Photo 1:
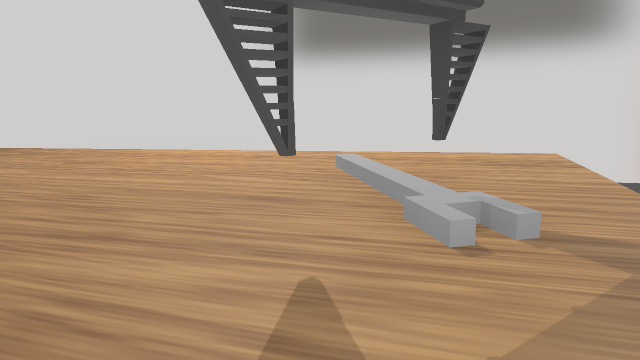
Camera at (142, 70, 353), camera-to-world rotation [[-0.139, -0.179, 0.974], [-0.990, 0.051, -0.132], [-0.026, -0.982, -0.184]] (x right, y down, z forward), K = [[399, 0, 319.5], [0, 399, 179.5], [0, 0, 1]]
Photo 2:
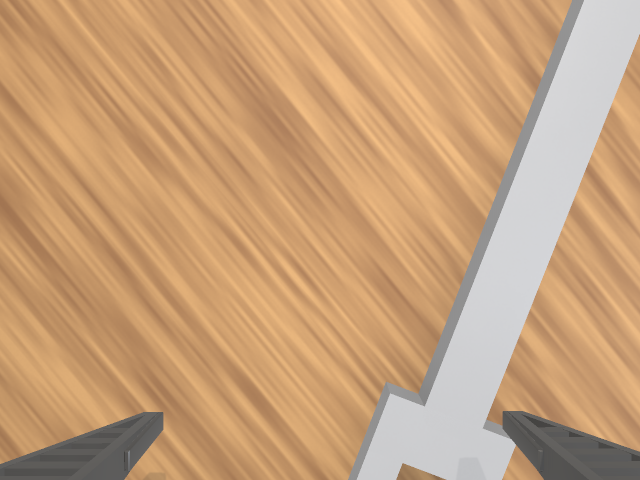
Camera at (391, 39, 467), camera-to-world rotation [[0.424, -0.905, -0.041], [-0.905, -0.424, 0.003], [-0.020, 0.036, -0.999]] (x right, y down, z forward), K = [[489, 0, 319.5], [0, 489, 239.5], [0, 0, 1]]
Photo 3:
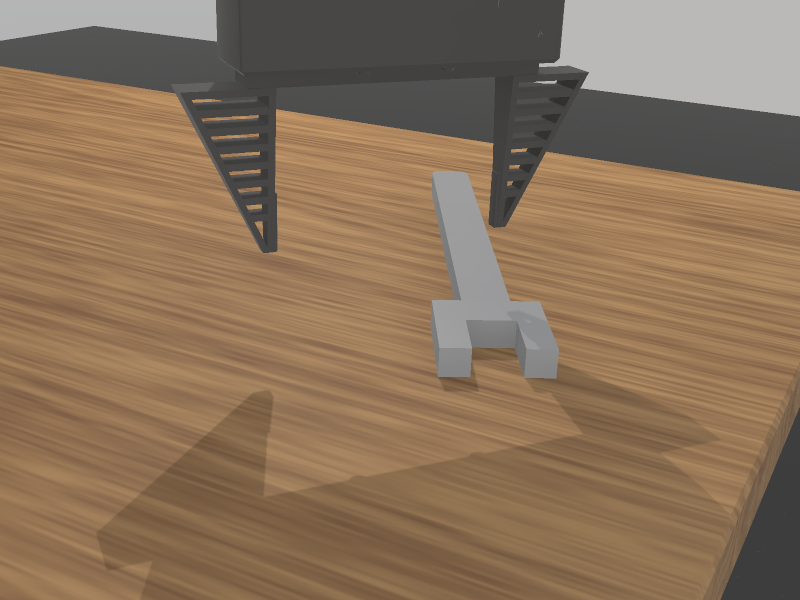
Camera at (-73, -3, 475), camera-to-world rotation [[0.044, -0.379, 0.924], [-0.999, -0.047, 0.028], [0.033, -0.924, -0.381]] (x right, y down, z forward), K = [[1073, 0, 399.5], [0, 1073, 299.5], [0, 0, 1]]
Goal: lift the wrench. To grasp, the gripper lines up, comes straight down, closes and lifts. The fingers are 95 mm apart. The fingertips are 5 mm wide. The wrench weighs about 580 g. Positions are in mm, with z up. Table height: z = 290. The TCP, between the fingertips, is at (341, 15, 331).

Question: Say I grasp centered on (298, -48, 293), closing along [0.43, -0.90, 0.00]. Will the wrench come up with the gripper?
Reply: No
